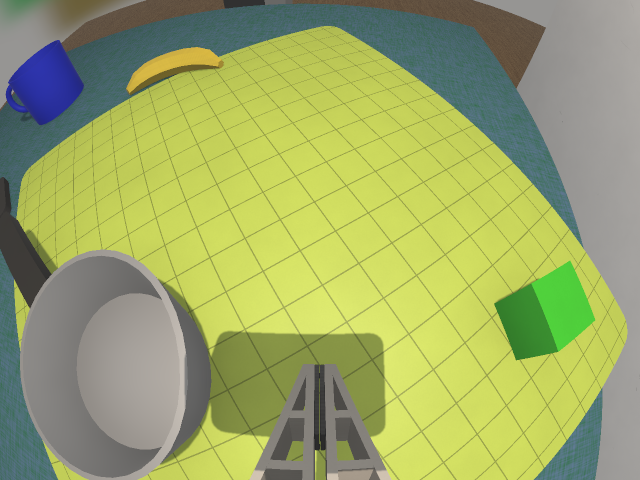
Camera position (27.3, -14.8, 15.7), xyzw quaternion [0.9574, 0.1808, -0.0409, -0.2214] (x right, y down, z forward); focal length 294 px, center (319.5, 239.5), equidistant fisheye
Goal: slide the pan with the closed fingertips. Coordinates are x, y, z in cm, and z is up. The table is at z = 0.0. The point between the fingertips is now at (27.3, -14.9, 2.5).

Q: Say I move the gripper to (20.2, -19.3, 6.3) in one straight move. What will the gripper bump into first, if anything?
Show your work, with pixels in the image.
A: Path of the gripper's tip: (319, 375) to (97, 389)
Height above the table: 2.5 cm to 6.3 cm
After 4.9 cm, a finger hits the pan at (184, 407).
Answer: The pan

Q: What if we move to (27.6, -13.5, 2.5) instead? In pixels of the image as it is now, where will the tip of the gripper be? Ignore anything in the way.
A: (336, 348)

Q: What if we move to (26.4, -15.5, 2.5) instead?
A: (295, 380)

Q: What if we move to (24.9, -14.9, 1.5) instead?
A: (272, 355)

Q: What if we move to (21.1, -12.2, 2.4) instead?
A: (222, 272)
